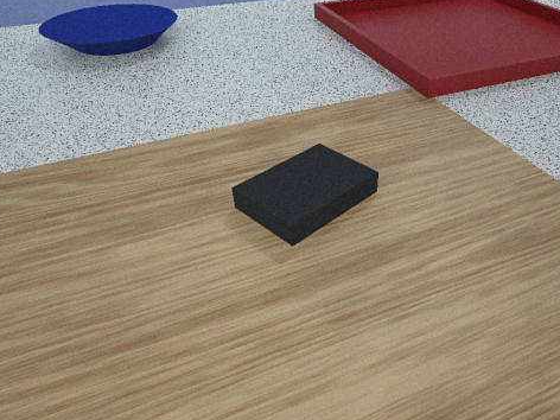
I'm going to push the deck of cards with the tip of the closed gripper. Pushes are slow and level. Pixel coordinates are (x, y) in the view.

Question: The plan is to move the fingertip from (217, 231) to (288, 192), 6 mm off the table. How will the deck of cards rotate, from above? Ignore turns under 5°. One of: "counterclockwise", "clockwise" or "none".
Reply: clockwise
